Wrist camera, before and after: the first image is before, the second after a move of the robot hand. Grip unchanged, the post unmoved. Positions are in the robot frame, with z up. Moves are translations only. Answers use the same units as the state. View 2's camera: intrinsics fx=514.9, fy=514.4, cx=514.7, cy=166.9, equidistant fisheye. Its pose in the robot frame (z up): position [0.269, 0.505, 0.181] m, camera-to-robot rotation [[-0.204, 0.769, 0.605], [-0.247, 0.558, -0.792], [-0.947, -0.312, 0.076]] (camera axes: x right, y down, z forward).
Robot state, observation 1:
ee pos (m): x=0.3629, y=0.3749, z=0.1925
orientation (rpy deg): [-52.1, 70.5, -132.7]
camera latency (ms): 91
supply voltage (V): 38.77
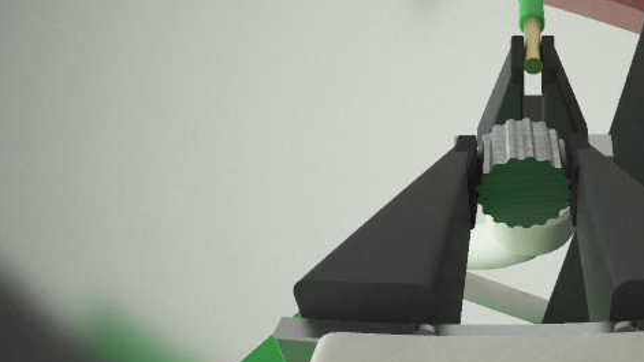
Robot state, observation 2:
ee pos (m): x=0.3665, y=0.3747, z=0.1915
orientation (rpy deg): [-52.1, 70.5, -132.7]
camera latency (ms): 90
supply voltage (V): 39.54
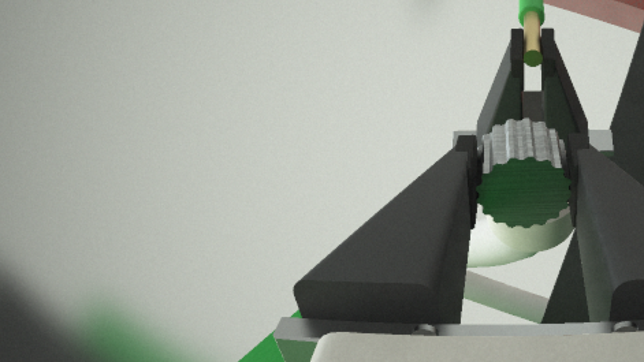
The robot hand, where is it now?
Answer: x=0.3665, y=0.3747, z=0.1915
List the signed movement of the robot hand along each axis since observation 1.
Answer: x=0.0036, y=-0.0002, z=-0.0010
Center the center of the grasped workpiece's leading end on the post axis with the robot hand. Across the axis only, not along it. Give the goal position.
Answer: x=0.3655, y=0.3736, z=0.1870
